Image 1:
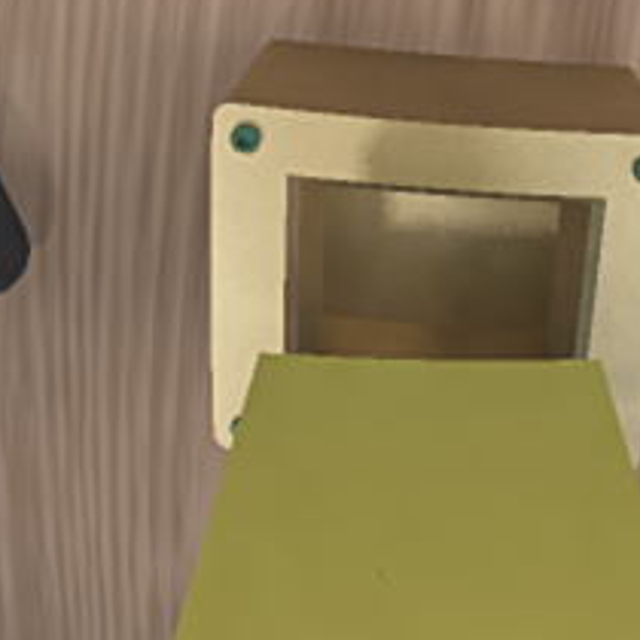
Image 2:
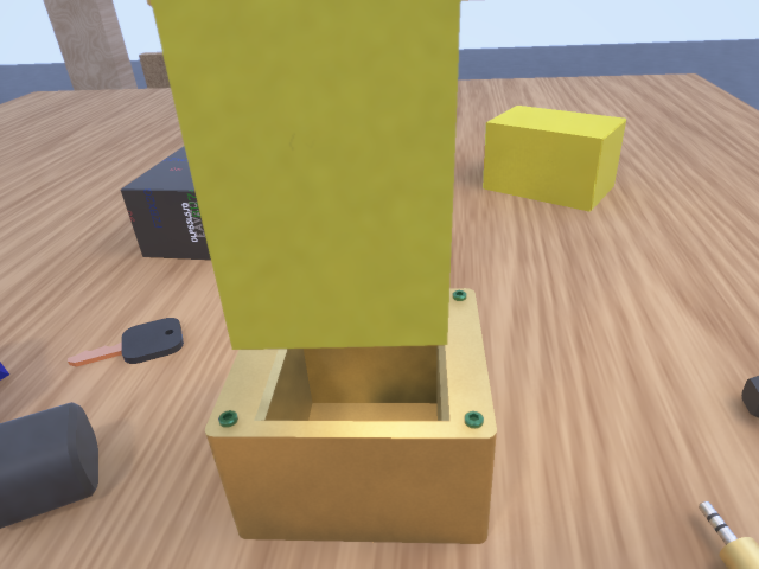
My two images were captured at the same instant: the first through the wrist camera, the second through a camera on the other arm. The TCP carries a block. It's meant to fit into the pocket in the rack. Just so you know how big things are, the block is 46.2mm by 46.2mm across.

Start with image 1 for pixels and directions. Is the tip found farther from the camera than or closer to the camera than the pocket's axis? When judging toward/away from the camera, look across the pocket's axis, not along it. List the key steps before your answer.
Image 1: tip at (429, 486), pocket at (437, 326)
Image 2: tip at (346, 290), pocket at (359, 356)
Let g be the gap along the axis, d the offset away from image 1's camera, and s the offset to the right in image 1
s ≈ -0.3 mm
In image 1 it looks 24.6 mm out along the axis: 0.49 g + 0.87 d = 24.6
In image 2 it looks 16.6 mm out along the axis: 0.77 g - 0.64 d - 0.08 s = 16.6
Solving: g = 30.7 mm, d = 11.0 mm
So: Farther
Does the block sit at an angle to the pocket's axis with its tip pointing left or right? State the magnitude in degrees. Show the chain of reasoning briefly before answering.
Tip at (429, 486)
30 mm back along its center line: (431, 625)
If it were straight, that would be at (426, 624)
The difference has a component of 5.0 px right
At about 8.41 px/mm, that's 5.0 / 8.41 = 0.6 mm
Its rear end leans asin(0.6 / 30) = 1° that way, so its tip points left
So: Left, 1°
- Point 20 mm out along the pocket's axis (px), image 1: (435, 388)
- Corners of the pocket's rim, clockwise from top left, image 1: (298, 186), (593, 208), (565, 443), (294, 425)
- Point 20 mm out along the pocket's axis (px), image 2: (354, 301)
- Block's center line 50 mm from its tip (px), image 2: (329, 83)
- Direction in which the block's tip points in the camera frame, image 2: [0.03, 0.84, 0.54]
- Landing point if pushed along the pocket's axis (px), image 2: (356, 382)
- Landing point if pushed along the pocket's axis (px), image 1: (433, 380)
